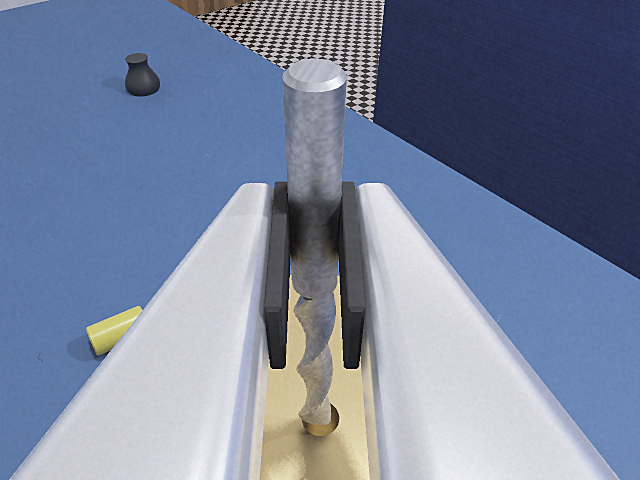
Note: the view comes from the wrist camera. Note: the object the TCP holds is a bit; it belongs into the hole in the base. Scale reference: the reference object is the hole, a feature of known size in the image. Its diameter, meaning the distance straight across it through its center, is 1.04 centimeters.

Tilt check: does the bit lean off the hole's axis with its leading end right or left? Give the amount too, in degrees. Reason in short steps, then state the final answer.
Leading end at [314, 417]
50 mm back along its center line: [314, 296]
If it were straight, that would be at [316, 294]
The difference has a component of 1.9 px left
At about 5.04 px/mm, that's 1.9 / 5.04 = 0.4 mm
Its rear end leans asin(0.4 / 50) = 0° that way
Final answer: 0°

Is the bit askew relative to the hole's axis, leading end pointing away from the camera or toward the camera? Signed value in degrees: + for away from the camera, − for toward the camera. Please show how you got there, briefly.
If it were straight, the bit would be seen about 28° from end-on
It's seen about 27° from end-on
Its rear end leans 28 - 27 = 1° toward the camera, so its leading end points away from the camera
Final answer: 1

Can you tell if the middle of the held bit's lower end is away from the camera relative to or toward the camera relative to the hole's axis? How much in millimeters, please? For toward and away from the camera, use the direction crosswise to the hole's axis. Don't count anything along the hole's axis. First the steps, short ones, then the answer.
Leading end at [314, 417], hole at [320, 417]
Gap along the axis ≈ 4.6 mm
Pushed straight in, it lands at [314, 425]
Its miss has a component of 8.2 px toward the camera
Scale that way ≈ 3.48 px/mm
Offset = 8.2 / 3.48 = 2.4 mm
Final answer: Toward, 2.4 mm

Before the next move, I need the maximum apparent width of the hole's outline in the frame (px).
38 px

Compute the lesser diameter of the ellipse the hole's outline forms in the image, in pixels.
35 px

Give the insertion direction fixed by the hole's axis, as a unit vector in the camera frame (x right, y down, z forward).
[-0.01, 0.73, 0.68]
